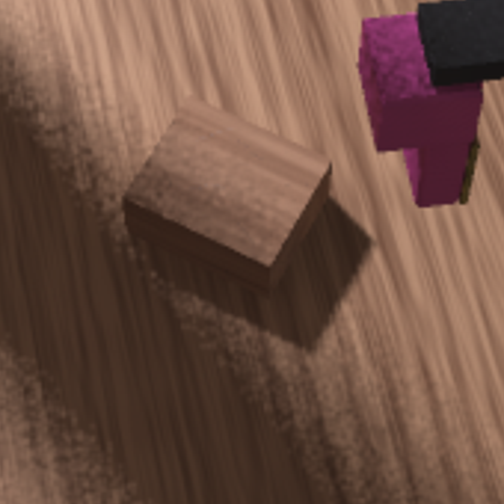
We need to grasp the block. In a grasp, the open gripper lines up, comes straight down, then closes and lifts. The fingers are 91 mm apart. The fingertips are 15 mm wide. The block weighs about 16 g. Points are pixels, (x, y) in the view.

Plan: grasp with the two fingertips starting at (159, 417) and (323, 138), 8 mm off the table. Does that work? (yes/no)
yes
